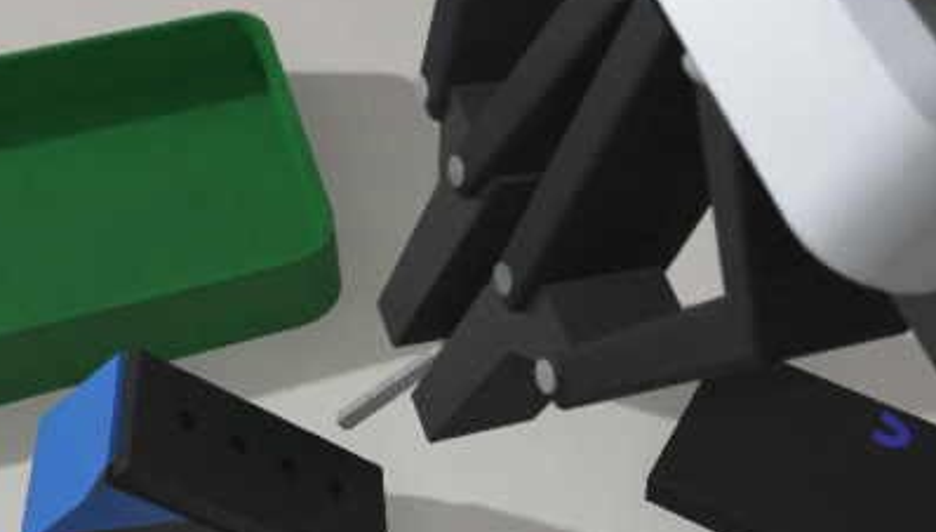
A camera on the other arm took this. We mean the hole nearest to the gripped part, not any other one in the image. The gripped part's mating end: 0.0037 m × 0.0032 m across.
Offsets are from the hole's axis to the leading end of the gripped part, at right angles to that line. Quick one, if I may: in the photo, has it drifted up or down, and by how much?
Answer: Up, 0.8 mm
